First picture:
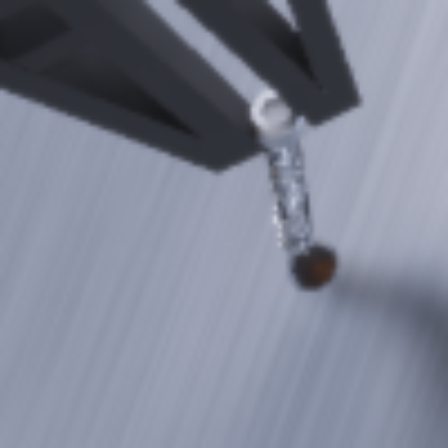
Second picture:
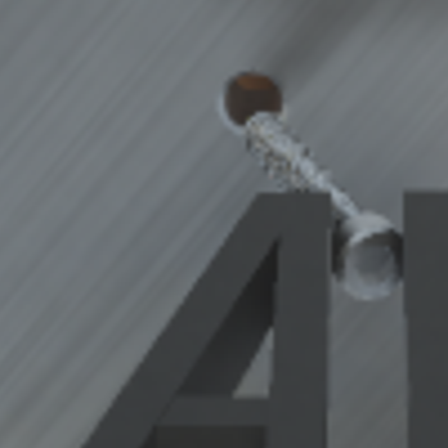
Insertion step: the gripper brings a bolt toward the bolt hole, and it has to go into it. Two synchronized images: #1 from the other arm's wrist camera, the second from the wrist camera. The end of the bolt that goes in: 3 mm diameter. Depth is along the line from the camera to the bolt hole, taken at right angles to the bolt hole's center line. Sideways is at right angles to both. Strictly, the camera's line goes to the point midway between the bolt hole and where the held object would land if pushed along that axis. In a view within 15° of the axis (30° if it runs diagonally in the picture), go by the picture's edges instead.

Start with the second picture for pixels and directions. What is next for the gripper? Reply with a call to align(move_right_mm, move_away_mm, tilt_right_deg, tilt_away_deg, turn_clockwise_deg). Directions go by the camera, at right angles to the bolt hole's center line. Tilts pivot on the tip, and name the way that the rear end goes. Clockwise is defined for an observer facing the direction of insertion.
align(-0.8, 0.1, -20, 2, 0)
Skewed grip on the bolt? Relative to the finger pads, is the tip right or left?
Left
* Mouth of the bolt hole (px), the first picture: [311, 265]
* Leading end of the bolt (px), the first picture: [297, 240]
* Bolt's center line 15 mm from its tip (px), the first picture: [283, 151]
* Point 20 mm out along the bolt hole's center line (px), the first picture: [214, 178]
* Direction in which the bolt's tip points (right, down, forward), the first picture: [0.17, 0.54, 0.82]
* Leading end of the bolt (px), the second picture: [262, 132]
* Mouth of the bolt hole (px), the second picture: [253, 104]
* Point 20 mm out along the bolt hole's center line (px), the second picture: [241, 228]
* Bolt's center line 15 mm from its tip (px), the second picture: [338, 221]
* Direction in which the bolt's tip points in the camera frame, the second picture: [-0.34, -0.18, 0.92]
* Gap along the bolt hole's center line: 4.9 mm
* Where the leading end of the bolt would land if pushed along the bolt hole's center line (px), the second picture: [265, 104]
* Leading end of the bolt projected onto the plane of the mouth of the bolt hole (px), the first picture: [320, 261]
